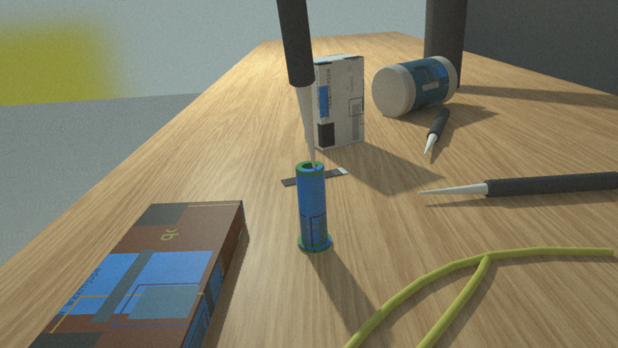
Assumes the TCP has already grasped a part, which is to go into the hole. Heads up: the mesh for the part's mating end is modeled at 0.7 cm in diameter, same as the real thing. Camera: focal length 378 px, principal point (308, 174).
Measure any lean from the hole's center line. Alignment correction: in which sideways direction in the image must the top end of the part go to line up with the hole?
Right

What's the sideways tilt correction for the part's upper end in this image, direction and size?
Right, 4°

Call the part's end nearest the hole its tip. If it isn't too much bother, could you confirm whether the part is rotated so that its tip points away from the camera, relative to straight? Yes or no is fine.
Yes

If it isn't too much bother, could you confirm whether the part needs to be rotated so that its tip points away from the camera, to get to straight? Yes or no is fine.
No

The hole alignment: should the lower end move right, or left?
Left

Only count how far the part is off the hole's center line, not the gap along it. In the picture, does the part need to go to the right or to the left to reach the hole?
It needs to go to the left.

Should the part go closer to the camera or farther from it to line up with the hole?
Farther

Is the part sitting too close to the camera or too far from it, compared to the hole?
Too close
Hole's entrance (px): (309, 165)
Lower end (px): (314, 167)
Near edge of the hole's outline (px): (309, 169)
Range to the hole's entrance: 18.0 cm
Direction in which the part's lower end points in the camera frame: [0.12, 0.84, 0.53]

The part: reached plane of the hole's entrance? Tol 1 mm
Yes
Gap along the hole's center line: 0.3 mm
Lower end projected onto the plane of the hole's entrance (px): (314, 168)
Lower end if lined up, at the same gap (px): (309, 165)
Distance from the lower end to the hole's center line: 3.7 mm
